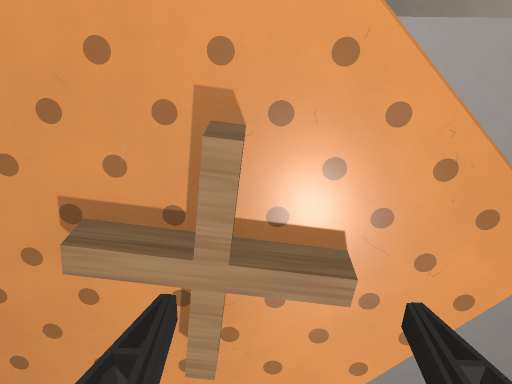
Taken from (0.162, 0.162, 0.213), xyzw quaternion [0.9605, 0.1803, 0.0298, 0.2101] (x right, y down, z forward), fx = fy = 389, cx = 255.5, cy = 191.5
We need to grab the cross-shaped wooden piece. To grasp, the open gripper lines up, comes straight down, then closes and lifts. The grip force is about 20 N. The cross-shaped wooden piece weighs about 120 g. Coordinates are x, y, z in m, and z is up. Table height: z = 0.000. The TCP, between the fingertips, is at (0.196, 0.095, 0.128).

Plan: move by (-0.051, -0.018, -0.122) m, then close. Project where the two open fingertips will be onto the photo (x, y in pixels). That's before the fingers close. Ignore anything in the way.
(125, 156) and (237, 159)

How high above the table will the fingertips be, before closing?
0.006 m

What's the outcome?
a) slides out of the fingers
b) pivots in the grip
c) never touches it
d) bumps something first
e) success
d
